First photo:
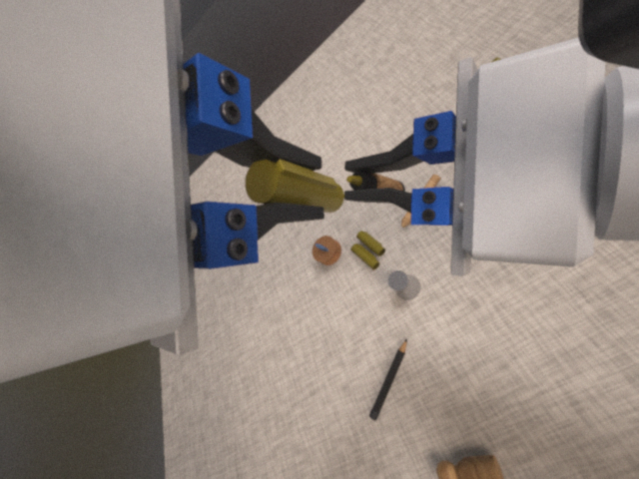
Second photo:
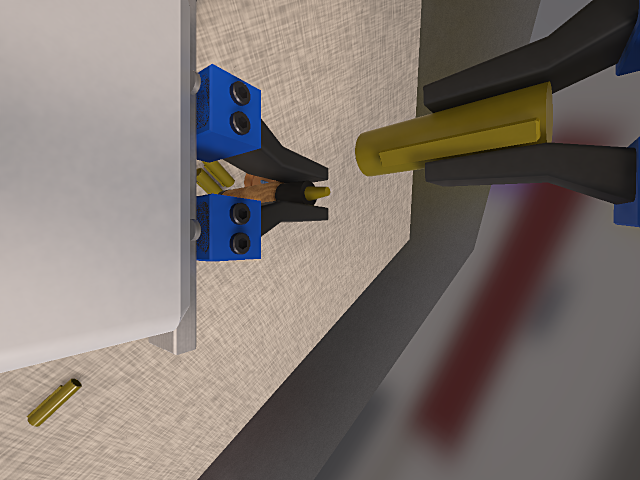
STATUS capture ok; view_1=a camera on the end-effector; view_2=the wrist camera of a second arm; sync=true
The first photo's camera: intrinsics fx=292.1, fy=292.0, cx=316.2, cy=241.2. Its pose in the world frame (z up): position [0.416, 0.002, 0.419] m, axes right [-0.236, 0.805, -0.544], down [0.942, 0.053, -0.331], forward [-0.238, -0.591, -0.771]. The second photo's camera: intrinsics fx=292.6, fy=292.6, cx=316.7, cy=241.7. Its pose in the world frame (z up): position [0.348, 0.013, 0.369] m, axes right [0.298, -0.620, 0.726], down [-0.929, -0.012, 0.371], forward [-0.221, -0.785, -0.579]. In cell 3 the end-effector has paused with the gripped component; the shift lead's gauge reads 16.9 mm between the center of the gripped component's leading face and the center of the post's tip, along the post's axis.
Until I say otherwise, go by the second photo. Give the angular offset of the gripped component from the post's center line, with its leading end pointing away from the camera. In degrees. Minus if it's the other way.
5
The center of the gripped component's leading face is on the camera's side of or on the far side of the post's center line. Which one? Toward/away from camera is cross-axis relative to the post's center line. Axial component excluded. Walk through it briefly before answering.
The second photo: leading end at (367, 154), post at (327, 191)
The first photo: leading end at (330, 197), post at (349, 179)
Let g be the gap along the axis, d the offset away from the second photo's camera, and s the offset downward in the second photo
s ≈ -10.7 mm
In the second photo it looks 15.5 mm out along the axis: 0.81 g + 0.58 d + 0.03 s = 15.5
In the first photo it looks 11.0 mm across the axis (down is positive): 0.54 d - 0.84 s = 11.0
Solving: g = 16.9 mm, d = 3.7 mm
Final answer: far side
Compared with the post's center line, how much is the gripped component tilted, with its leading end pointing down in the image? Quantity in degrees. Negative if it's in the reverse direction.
0
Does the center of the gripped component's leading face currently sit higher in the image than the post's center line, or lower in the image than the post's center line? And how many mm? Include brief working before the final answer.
Leading end at (367, 154), post at (327, 191)
Gap along the axis ≈ 16.9 mm
Pushed straight on, it lands at (328, 162)
Its miss has a component of 27.9 px up in the image
Scale that way ≈ 2.62 px/mm
Offset = 27.9 / 2.62 = 10.6 mm
Final answer: 10.6 mm higher
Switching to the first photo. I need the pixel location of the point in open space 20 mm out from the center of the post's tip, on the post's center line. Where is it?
(328, 173)
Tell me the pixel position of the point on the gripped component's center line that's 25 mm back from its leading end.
(302, 191)
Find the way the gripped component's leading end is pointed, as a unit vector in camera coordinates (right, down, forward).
[0.52, -0.02, 0.85]
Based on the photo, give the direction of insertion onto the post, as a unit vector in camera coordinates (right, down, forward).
[0.59, -0.04, 0.80]
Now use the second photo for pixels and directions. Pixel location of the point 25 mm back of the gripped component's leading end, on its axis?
(438, 139)
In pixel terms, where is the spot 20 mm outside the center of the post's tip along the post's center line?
(374, 185)
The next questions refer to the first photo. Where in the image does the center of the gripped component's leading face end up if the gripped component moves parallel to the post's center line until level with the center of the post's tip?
(347, 199)
